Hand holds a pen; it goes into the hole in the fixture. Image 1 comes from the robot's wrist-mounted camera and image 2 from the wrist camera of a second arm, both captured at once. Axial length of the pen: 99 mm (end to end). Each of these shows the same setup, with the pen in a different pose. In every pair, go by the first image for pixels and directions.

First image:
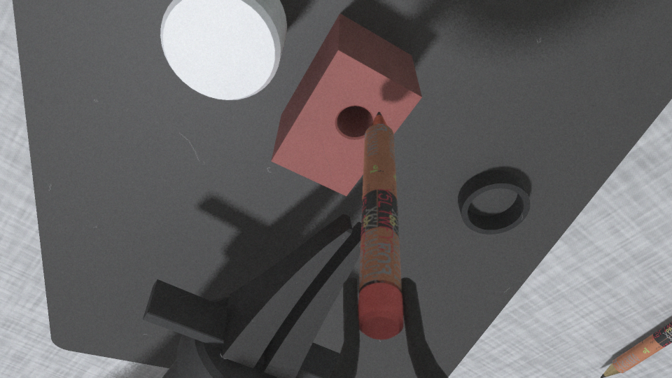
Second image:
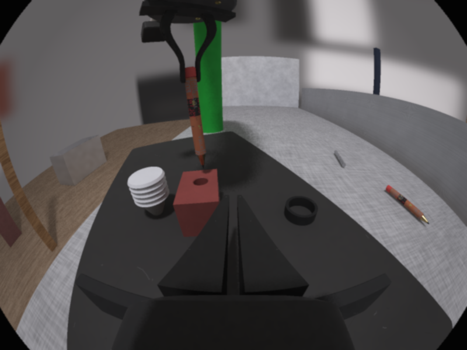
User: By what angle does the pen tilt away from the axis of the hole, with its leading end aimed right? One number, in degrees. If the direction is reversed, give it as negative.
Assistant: 3
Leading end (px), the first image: (379, 112)
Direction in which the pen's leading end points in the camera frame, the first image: [0.07, -0.62, 0.78]

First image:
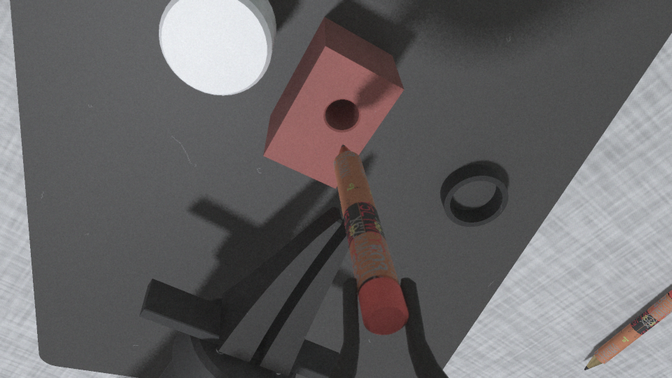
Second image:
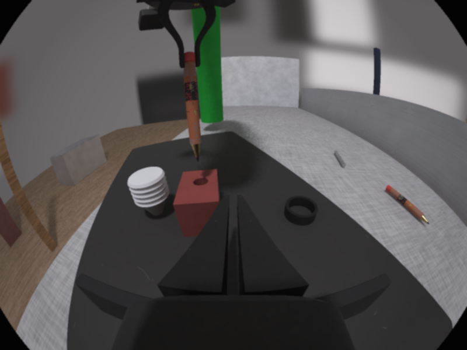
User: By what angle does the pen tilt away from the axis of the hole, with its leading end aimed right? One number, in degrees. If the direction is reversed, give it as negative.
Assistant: -4
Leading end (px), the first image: (343, 145)
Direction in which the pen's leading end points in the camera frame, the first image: [-0.08, -0.48, 0.88]

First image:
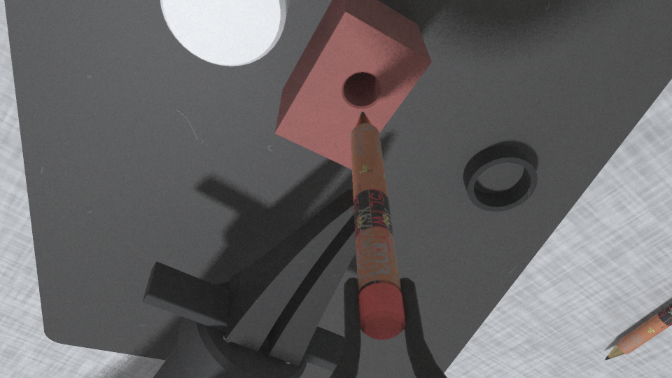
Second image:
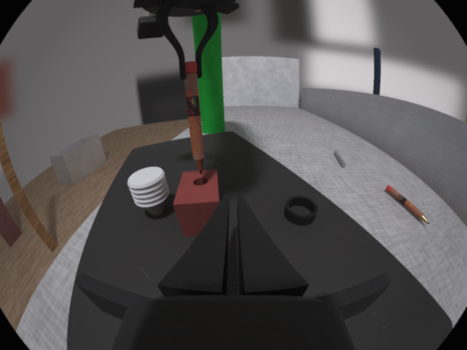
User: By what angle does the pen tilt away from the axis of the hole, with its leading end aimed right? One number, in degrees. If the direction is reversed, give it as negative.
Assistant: 0
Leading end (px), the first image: (362, 112)
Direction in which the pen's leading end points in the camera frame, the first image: [0.00, -0.62, 0.79]
